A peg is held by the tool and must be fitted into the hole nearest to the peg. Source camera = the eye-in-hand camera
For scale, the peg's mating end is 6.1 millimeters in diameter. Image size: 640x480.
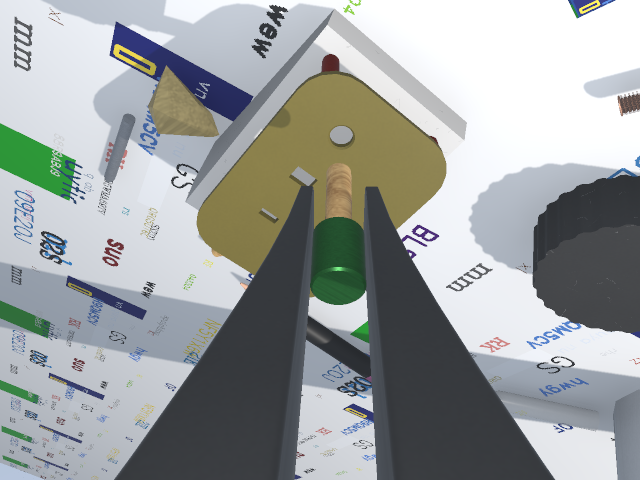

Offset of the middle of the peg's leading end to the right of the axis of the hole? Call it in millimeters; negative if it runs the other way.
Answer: -0.6
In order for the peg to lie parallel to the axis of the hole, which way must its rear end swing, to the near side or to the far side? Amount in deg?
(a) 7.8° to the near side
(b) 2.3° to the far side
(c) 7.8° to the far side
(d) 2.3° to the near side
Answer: a
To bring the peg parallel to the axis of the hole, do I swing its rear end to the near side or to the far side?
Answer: Near side
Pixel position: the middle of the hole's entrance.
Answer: x=341, y=137
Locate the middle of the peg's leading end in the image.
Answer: x=338, y=171
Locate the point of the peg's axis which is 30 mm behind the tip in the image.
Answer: x=338, y=257
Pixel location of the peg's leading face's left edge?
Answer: x=329, y=171
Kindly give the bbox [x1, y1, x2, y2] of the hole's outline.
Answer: [329, 126, 353, 148]
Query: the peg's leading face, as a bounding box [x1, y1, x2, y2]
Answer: [329, 163, 348, 178]
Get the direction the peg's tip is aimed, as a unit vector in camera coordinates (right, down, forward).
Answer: [0.03, -0.68, 0.73]
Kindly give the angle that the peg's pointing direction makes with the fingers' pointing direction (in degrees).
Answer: 14.1°
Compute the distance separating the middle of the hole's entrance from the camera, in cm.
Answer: 15.9 cm
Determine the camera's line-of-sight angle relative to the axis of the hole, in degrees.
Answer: 25.7°
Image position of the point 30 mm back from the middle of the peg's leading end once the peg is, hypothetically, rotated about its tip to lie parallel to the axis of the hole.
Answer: x=338, y=242
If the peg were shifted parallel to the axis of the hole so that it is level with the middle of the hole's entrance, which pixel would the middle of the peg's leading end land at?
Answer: x=339, y=137
